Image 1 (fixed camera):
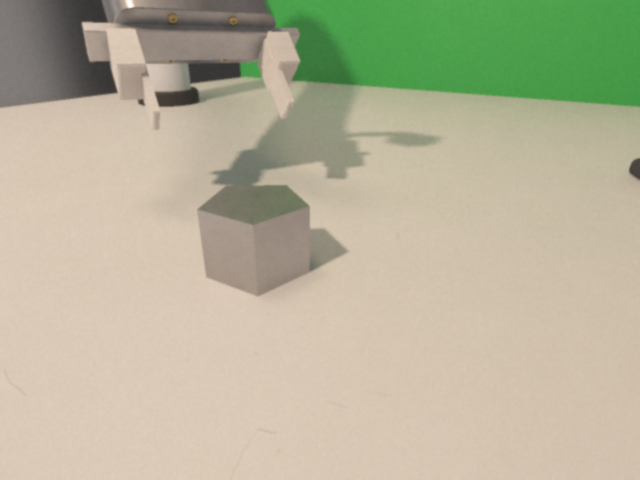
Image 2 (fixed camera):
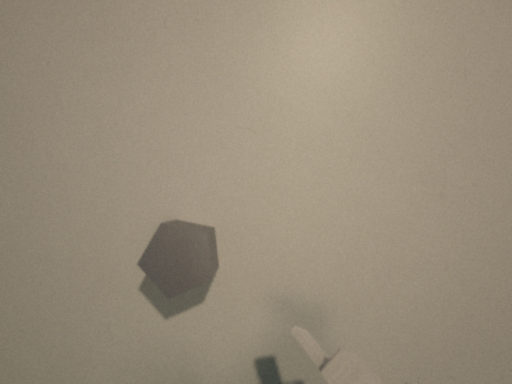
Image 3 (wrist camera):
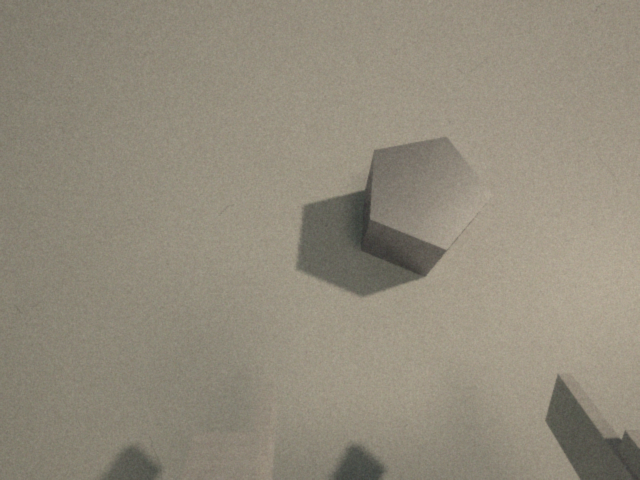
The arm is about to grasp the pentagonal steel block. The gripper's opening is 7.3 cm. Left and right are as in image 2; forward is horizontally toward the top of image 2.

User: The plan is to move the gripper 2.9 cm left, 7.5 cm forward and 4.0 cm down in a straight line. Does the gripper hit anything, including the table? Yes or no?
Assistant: Yes
